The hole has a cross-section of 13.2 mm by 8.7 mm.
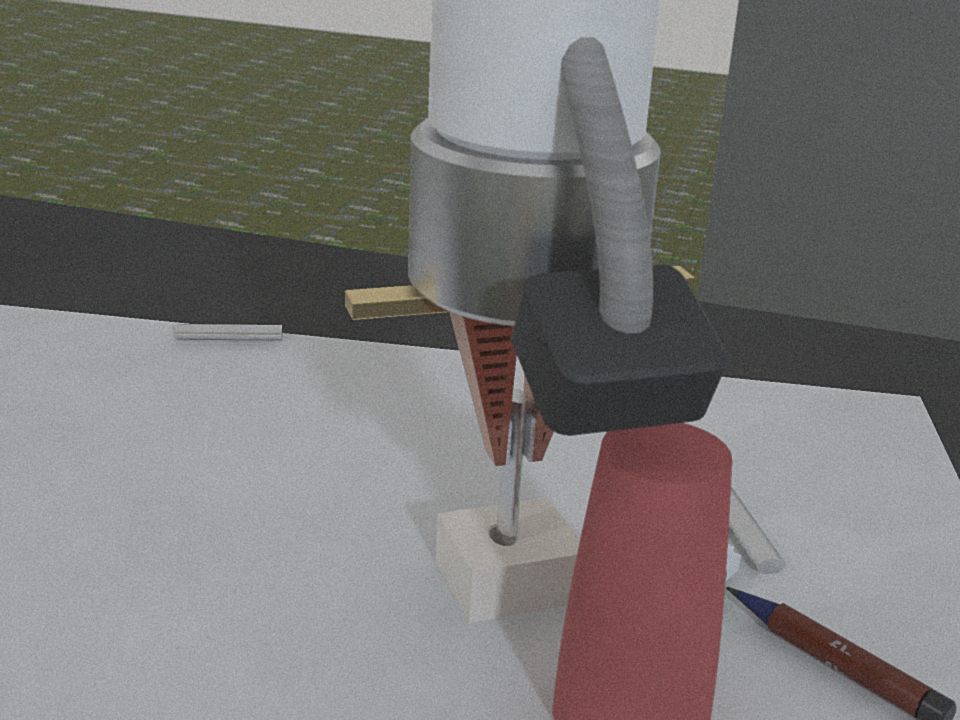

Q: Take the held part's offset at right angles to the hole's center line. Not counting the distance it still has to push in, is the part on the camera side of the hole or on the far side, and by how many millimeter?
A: On the far side, 1.0 mm.
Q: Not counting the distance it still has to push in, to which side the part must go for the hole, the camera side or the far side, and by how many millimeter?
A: To the camera side, 1.0 mm.
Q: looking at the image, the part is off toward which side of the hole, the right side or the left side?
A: the right side
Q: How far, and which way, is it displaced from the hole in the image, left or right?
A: 1.5 mm right
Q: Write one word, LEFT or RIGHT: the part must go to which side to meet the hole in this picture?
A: LEFT
